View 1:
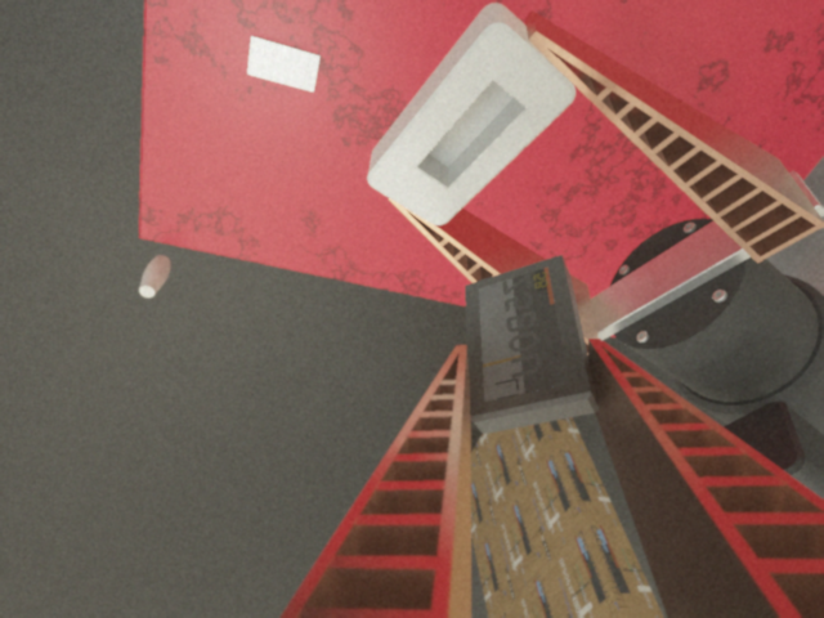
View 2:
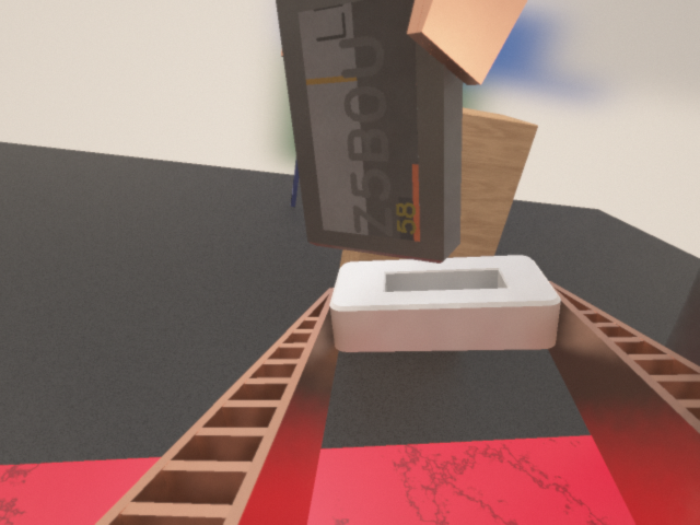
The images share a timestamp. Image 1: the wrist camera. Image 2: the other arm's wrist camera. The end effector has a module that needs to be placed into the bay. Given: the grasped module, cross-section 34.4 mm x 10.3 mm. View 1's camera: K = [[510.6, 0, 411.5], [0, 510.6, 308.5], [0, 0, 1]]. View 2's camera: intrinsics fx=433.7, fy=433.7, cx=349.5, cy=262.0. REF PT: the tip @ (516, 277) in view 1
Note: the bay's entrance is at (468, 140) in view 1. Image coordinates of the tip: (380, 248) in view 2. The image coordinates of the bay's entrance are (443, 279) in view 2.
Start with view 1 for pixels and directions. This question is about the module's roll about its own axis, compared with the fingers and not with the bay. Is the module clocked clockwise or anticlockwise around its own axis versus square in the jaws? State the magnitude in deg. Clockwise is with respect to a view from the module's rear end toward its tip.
Anticlockwise, 19 degrees
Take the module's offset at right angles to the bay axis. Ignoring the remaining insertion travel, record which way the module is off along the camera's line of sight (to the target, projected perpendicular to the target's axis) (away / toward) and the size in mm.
Away, 39 mm
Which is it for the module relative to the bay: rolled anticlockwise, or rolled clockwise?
Clockwise
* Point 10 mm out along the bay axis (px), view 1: (469, 157)
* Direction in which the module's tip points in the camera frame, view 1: [0.05, -0.76, 0.65]
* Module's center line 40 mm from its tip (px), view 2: (369, 59)
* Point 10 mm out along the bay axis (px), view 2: (443, 251)
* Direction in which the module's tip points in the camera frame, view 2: [0.09, 0.91, 0.40]
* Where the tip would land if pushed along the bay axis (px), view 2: (386, 344)
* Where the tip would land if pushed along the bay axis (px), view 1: (510, 226)
